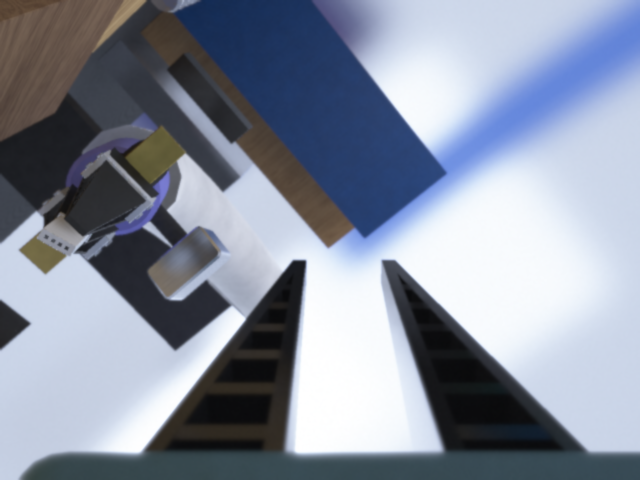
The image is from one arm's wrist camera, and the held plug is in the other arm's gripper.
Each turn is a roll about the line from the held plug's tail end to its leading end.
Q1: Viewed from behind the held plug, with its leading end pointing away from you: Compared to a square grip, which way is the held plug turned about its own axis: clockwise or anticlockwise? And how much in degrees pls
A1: 15 degrees clockwise
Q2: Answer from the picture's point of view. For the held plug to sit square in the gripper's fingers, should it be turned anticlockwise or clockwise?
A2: clockwise
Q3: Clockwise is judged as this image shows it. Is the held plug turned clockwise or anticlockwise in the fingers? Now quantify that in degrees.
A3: 15 degrees anticlockwise
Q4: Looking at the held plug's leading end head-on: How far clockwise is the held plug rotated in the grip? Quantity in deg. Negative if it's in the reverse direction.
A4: -15
